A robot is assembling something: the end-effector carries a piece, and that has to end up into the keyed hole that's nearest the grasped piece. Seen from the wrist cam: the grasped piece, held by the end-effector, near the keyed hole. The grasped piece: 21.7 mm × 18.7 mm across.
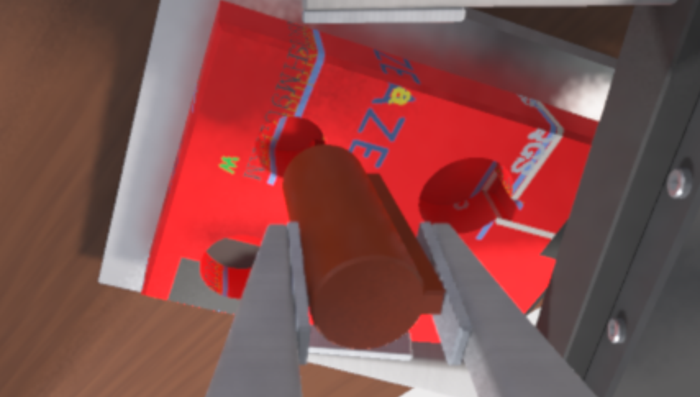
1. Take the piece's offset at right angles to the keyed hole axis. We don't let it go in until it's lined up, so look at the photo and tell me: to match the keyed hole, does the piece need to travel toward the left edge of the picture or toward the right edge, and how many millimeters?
Toward the left edge, 6.5 mm
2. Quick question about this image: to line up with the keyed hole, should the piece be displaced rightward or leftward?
It should be displaced leftward.
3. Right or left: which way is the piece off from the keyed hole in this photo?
It's off to the right.
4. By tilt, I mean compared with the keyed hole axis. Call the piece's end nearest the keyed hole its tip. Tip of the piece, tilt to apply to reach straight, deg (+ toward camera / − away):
7°
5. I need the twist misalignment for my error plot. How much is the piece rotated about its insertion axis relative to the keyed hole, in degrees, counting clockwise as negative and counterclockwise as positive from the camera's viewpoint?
17°
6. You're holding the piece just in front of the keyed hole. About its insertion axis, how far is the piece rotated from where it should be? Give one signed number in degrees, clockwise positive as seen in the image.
-17°
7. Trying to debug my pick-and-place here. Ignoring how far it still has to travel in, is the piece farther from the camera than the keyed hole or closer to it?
Closer
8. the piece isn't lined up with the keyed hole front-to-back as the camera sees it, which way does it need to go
back, away from the camera
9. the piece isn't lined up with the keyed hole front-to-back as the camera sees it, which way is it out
forward, toward the camera
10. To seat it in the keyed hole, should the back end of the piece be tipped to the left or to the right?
left
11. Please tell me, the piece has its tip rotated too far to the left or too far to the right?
Too far to the left.
